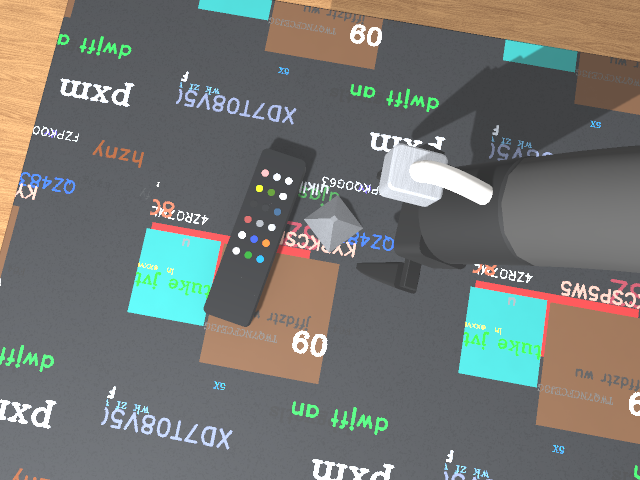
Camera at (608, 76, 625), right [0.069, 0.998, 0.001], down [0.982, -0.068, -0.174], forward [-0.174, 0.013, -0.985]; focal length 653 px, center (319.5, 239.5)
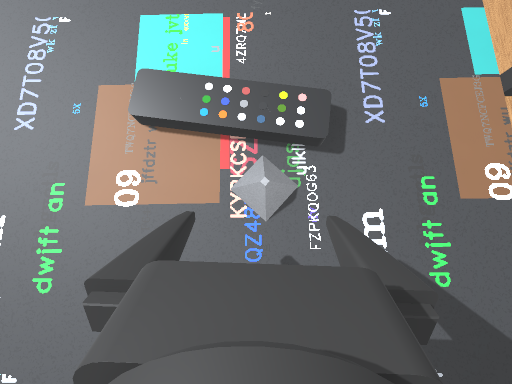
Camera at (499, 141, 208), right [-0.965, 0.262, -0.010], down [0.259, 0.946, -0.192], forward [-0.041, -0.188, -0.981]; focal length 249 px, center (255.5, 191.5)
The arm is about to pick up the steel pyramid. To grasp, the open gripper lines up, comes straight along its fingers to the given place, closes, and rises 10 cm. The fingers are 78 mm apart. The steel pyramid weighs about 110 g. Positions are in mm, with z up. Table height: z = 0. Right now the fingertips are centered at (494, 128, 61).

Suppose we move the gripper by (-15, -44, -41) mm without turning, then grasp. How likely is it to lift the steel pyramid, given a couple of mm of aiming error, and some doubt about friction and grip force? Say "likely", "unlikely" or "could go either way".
unlikely

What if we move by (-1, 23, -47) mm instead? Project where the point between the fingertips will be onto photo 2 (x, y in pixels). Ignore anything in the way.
(269, 252)

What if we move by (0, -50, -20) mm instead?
(241, 153)

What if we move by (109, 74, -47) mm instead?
(139, 366)

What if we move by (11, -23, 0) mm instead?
(232, 186)
